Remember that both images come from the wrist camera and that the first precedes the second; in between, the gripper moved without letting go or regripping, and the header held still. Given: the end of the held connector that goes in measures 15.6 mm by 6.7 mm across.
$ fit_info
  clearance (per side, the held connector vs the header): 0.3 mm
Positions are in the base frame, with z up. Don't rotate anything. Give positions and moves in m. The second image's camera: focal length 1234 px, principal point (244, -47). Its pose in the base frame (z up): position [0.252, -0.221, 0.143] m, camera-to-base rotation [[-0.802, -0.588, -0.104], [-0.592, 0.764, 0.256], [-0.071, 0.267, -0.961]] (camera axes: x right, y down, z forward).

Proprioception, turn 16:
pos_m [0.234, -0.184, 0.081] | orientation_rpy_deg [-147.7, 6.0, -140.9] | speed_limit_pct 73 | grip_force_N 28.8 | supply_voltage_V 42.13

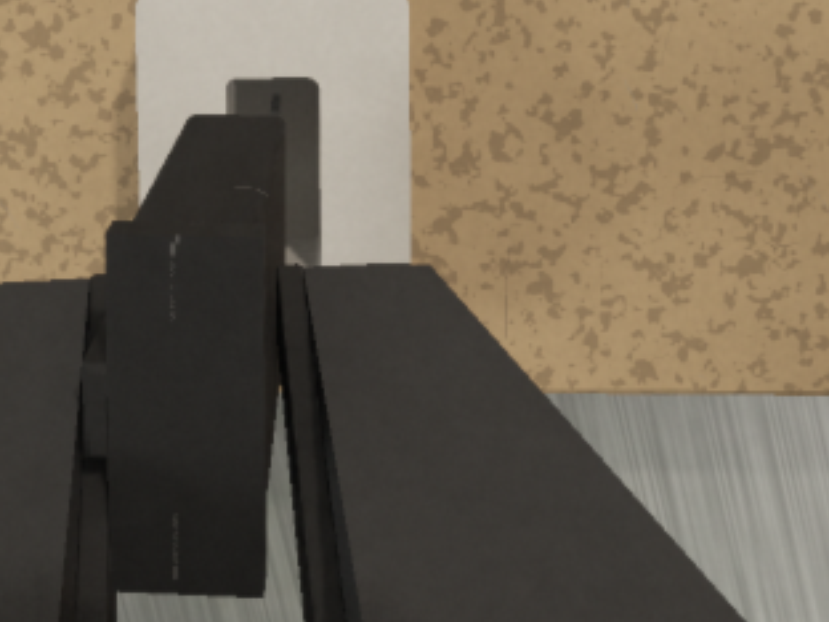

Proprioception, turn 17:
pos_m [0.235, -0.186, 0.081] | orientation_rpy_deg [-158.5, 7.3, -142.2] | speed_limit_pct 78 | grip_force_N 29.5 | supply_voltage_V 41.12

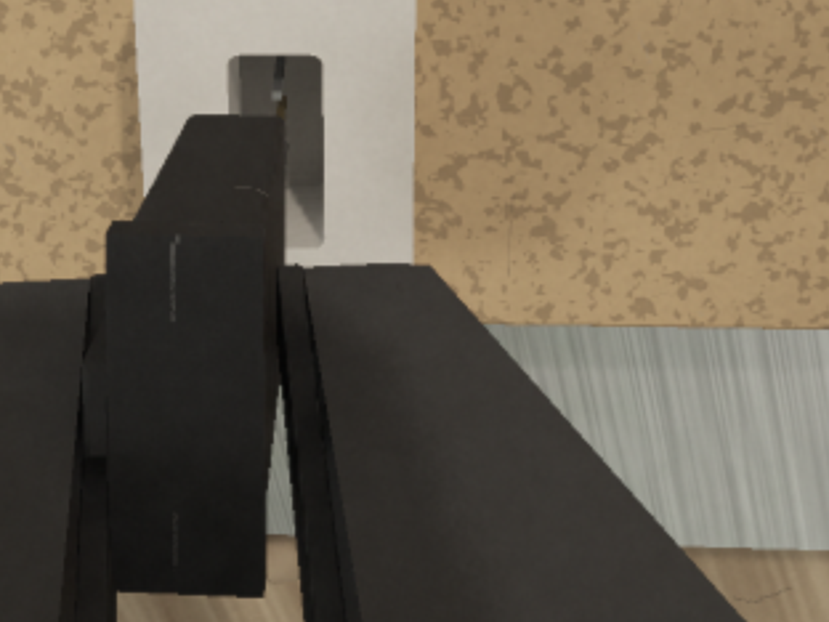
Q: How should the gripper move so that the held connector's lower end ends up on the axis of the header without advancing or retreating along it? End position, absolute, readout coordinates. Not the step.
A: [0.233, -0.187, 0.081]
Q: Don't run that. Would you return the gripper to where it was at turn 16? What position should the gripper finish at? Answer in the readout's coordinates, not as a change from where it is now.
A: [0.234, -0.184, 0.081]
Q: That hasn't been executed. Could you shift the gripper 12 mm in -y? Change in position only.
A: [0.000, -0.012, 0.000]
